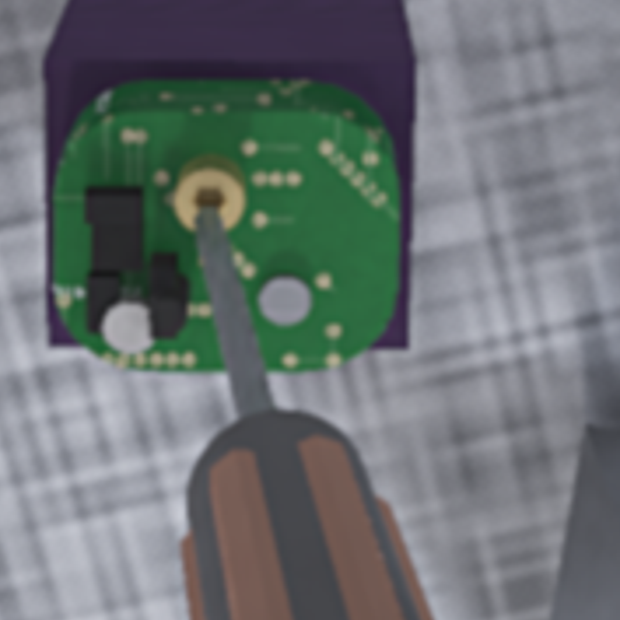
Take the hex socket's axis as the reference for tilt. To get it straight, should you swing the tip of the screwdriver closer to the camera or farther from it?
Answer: closer

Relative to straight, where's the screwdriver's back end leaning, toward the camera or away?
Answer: It's leaning toward the camera.

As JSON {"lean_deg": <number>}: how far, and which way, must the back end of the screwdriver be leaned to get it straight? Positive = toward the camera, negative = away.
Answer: {"lean_deg": -7}

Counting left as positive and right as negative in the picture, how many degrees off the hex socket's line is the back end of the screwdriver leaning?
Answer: -6°

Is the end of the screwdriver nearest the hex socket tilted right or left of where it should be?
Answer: left

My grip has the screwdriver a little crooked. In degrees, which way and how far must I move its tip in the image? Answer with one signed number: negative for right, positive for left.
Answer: -6°
